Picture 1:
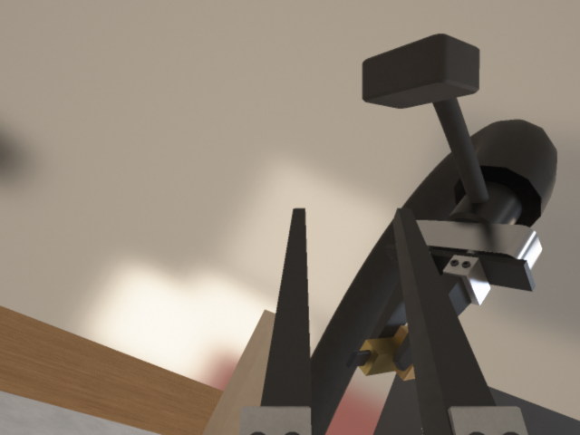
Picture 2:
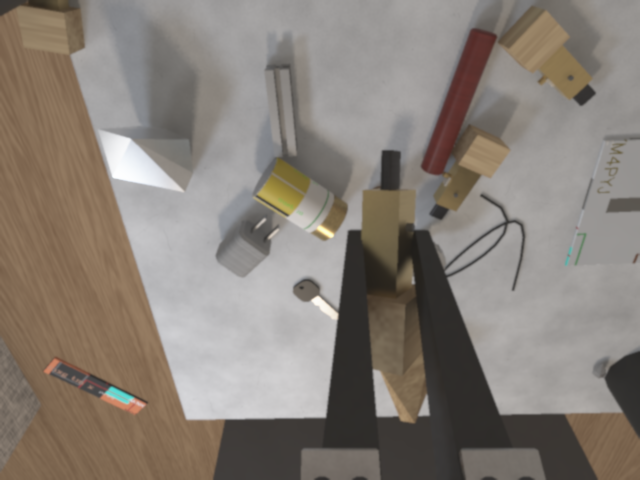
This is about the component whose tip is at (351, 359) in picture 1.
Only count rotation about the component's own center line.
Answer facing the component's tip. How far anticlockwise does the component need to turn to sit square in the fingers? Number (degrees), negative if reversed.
28.4
